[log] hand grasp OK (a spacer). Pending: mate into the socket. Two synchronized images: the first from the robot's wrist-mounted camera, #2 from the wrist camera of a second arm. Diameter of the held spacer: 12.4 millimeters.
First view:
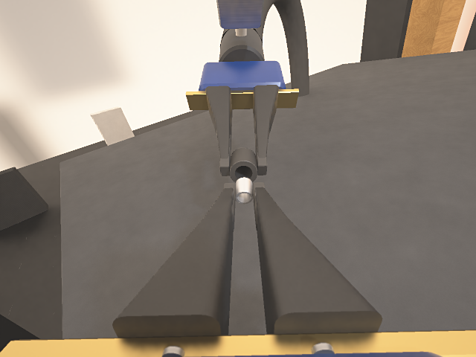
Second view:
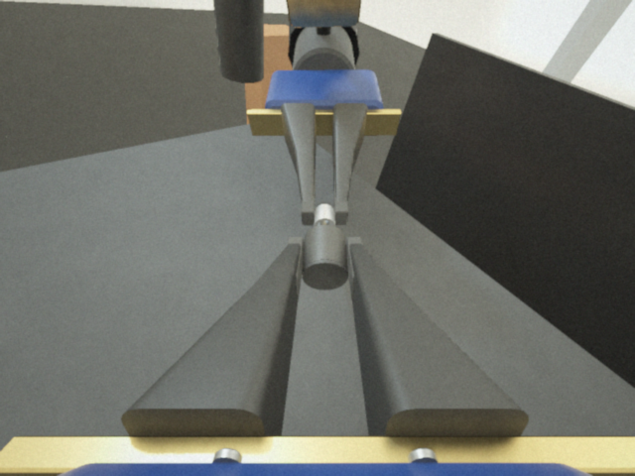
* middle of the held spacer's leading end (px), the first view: (244, 184)
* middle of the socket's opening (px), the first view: (243, 173)
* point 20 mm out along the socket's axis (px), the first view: (243, 187)
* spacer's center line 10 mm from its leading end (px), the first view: (244, 193)
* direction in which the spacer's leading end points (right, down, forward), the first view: [-0.01, -0.64, 0.77]
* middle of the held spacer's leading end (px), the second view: (324, 226)
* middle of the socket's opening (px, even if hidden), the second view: (325, 239)
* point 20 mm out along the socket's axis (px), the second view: (325, 215)
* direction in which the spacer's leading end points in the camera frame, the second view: [0.01, 0.66, -0.76]
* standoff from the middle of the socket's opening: 12.1 mm
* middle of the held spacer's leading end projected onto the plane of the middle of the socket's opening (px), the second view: (324, 241)
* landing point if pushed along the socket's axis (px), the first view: (243, 175)

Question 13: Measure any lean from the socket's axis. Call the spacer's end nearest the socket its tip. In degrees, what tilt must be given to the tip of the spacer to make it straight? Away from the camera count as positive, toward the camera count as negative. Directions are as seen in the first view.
+6°

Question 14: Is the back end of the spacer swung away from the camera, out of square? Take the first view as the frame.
Yes

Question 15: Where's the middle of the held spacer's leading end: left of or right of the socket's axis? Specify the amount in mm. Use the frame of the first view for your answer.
0.2 mm right

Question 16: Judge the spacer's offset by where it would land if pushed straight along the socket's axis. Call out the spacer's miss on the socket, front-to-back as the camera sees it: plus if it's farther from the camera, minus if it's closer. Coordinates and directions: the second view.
+2.0 mm

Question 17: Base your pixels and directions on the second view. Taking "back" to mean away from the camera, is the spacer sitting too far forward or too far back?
too far back
